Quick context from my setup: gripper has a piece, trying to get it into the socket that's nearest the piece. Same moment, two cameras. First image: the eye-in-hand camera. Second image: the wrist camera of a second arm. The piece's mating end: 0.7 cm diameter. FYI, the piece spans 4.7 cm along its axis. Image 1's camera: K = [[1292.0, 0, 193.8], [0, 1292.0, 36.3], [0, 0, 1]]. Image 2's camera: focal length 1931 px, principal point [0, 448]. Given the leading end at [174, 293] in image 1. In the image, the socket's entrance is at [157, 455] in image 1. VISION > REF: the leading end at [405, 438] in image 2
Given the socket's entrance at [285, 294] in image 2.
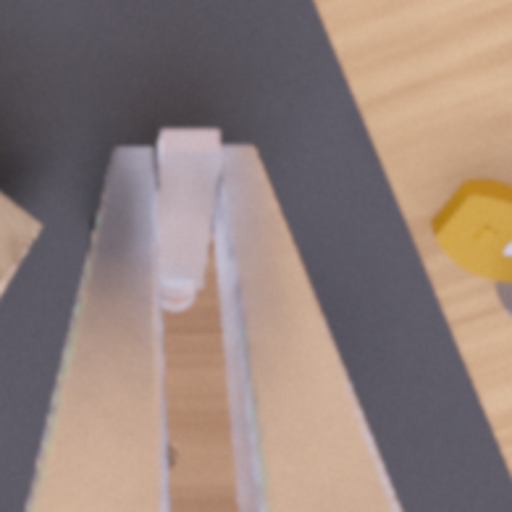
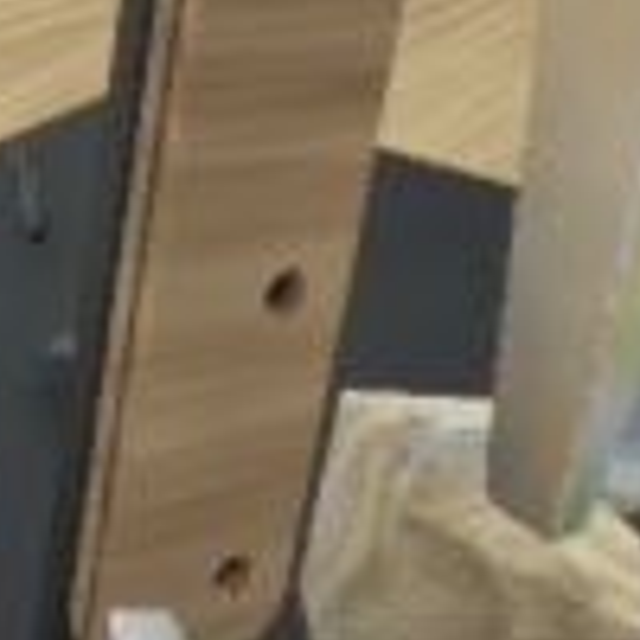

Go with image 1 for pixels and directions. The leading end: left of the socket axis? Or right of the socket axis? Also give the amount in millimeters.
Right, 2.6 mm
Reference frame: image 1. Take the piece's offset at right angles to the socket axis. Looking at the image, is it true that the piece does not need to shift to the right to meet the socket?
Yes
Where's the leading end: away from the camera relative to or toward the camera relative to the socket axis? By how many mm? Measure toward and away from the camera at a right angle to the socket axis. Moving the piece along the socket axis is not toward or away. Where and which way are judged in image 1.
Away, 8.1 mm
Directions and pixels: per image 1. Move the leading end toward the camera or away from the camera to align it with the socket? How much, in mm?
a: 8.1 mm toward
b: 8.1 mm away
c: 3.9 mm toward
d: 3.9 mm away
a
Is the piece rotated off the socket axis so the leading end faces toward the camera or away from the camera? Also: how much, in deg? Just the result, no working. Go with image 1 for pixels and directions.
Away, 22°
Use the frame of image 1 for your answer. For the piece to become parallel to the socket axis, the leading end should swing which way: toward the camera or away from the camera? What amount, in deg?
Toward, 22°
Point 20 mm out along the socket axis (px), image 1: [158, 372]
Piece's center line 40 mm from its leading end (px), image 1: [188, 166]
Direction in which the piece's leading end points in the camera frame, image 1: [-0.06, 0.63, 0.77]
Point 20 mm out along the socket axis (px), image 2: [378, 350]
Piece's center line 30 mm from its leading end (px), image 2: [575, 460]
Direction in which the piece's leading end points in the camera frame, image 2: [-0.52, -0.09, 0.85]
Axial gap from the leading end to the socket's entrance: 30.6 mm
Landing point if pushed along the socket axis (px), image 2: [261, 346]
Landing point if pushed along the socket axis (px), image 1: [172, 422]
